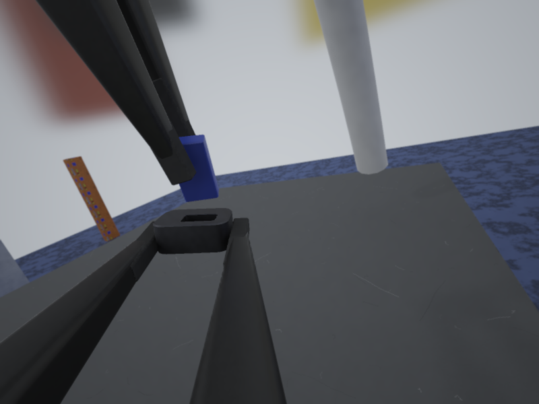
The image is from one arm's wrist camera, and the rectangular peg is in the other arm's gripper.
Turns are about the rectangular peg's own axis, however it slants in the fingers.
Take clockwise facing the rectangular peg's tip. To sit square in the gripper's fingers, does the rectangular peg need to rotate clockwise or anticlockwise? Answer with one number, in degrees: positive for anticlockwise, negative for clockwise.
5
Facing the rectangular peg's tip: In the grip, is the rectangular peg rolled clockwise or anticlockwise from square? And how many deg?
Clockwise, 5°
